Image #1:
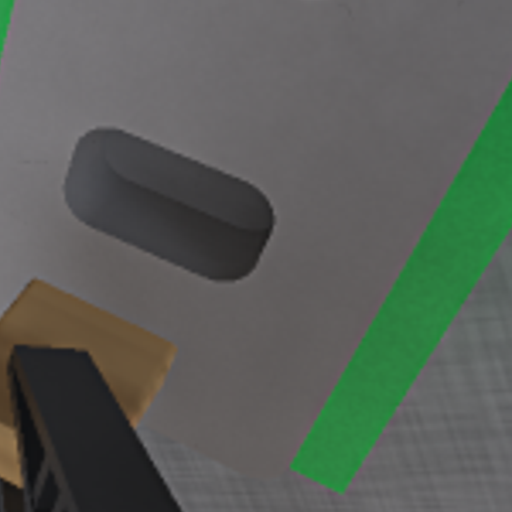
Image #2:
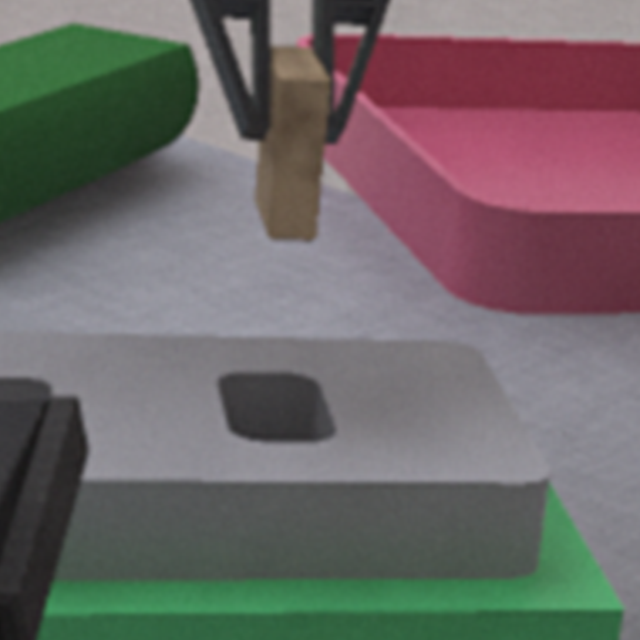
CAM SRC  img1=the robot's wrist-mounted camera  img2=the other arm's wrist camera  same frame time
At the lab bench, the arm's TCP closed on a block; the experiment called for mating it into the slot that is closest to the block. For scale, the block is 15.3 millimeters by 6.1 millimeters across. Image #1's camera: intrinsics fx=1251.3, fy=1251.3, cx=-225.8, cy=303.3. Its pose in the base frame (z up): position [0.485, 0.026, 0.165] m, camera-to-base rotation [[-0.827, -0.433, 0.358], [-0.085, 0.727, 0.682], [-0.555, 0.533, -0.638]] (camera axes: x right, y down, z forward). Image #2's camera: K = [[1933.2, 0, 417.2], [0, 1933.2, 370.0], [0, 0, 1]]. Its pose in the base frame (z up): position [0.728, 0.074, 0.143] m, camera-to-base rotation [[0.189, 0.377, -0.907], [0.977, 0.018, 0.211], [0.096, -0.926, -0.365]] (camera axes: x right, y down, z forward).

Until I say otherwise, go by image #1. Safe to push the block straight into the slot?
Yes. It's lined up and straight, so slide it straight in.
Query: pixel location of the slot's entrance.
(164, 205)
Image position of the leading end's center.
(98, 329)
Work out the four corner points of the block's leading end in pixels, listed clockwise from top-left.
(38, 279), (173, 343), (158, 379), (27, 315)
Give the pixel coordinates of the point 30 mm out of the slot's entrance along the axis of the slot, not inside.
(50, 358)
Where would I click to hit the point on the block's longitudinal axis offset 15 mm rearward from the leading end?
(32, 420)
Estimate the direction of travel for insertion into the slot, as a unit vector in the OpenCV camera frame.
[0.56, -0.53, 0.64]
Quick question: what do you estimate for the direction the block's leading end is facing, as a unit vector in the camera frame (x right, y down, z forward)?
[0.56, -0.53, 0.64]
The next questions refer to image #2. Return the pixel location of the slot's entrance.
(275, 405)
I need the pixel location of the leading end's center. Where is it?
(284, 222)
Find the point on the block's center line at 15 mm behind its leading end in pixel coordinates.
(293, 104)
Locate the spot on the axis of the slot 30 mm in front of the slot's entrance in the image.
(292, 178)
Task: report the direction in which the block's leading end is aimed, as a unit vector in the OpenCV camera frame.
[-0.10, 0.92, 0.37]
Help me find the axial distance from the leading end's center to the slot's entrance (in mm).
23.6 mm
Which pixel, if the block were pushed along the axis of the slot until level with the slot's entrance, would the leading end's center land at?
(271, 399)
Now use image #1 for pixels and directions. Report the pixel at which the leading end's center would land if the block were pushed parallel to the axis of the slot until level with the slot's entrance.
(182, 211)
